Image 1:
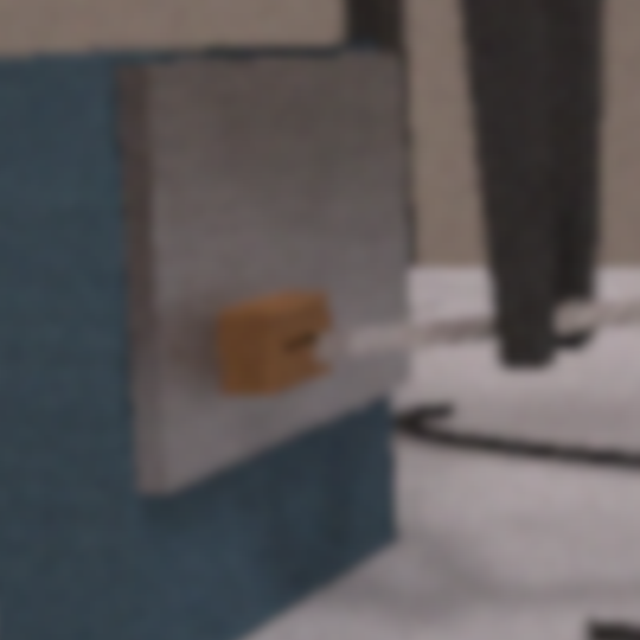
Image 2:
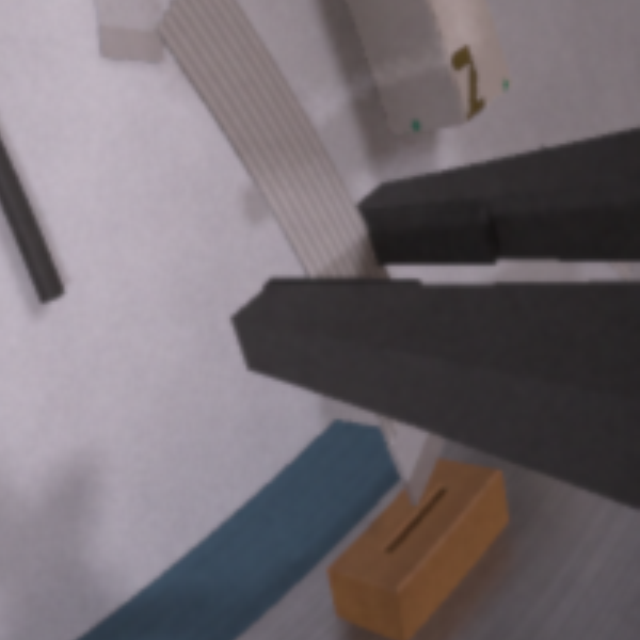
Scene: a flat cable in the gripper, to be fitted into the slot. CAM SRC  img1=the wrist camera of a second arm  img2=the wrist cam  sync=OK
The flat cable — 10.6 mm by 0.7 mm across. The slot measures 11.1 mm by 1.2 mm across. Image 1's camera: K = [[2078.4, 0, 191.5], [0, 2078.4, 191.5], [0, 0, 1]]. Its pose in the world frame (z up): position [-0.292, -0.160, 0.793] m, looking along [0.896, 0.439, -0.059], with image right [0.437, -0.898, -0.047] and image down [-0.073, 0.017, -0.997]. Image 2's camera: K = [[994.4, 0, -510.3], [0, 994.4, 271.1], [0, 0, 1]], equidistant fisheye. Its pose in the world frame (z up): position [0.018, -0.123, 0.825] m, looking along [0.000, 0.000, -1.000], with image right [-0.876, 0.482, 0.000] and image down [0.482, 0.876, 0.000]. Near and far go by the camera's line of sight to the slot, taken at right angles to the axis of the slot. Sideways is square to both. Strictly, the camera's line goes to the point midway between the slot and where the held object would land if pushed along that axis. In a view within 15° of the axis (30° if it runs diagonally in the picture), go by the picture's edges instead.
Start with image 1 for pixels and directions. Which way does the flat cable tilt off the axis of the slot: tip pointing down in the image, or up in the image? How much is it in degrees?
down, 8°

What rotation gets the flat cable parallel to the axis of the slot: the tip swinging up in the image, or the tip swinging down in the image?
up

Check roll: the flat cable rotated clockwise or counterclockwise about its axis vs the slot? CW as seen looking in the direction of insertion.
counterclockwise

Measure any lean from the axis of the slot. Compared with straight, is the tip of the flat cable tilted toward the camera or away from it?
The tip is tilted 16° toward the camera.

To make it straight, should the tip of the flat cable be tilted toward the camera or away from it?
The tip should be tilted 16° away from the camera.

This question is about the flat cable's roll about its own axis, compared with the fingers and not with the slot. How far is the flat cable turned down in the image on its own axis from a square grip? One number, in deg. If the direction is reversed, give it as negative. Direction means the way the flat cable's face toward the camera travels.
9

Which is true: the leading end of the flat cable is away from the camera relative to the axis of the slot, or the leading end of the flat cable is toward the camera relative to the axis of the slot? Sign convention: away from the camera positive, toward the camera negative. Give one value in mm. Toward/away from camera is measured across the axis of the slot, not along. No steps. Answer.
-4.1

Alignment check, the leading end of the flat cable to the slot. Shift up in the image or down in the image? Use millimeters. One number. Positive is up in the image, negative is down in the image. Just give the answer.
0.5

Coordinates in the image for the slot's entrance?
[302, 343]

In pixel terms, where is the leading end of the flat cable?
[319, 347]

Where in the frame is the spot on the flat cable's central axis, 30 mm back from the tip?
[564, 318]

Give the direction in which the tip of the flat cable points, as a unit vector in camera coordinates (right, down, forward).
[-0.98, 0.13, 0.16]

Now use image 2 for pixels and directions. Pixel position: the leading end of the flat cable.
[432, 463]

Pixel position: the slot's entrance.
[416, 517]

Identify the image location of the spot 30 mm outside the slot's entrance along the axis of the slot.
[351, 254]

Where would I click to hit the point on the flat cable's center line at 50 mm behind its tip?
[237, 76]

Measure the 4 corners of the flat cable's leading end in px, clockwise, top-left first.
[446, 422], [451, 422], [417, 505], [411, 505]

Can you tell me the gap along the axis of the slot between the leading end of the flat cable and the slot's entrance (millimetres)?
3.9 mm

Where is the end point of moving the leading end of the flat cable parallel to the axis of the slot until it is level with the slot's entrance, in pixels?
[438, 494]

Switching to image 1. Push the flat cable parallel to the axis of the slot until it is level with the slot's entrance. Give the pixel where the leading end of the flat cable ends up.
[289, 346]

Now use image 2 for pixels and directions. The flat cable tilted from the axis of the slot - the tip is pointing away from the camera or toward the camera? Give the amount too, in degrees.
away, 16°

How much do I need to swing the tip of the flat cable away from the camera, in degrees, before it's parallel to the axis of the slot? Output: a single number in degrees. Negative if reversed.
-16
